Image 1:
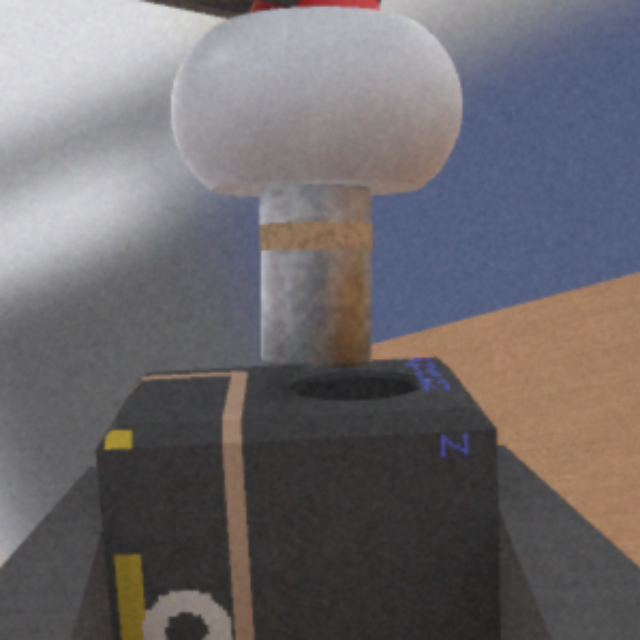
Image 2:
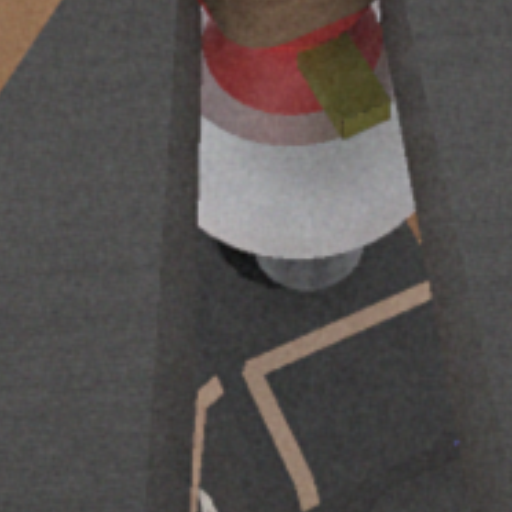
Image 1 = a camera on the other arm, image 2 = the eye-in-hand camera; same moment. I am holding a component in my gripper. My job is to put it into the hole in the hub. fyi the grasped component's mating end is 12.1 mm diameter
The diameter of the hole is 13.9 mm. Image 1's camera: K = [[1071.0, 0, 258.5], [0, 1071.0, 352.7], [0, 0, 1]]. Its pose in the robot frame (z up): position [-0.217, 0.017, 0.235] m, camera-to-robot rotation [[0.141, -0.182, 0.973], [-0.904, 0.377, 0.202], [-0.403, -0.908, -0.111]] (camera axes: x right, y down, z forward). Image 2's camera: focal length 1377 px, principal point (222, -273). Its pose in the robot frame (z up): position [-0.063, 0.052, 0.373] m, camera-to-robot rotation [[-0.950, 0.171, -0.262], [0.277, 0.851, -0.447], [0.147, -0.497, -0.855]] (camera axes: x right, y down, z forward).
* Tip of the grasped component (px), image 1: (316, 363)
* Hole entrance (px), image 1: (356, 384)
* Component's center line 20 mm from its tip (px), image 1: (315, 180)
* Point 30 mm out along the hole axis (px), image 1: (345, 110)
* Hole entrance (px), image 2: (276, 225)
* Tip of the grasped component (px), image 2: (307, 239)
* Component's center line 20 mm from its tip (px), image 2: (299, 135)
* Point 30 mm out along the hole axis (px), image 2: (299, 61)
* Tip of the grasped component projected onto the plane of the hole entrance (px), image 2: (305, 254)
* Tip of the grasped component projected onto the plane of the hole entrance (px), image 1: (317, 389)

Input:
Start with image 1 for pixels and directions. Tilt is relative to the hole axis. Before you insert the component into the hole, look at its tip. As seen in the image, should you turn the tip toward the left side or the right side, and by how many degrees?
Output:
The right side, 2 degrees

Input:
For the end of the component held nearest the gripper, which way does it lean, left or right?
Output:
right

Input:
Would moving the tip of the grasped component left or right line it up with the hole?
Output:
Right

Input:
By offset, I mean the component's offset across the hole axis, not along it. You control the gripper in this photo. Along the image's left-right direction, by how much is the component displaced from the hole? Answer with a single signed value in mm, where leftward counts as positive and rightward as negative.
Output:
+4 mm

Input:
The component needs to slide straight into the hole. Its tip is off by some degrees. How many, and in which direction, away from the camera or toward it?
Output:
7 degrees, toward the camera.

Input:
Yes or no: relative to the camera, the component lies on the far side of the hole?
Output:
No

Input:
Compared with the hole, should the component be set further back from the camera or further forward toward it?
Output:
Further back

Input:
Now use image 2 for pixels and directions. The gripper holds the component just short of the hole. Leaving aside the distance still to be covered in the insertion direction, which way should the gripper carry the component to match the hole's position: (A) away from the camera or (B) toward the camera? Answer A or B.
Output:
A
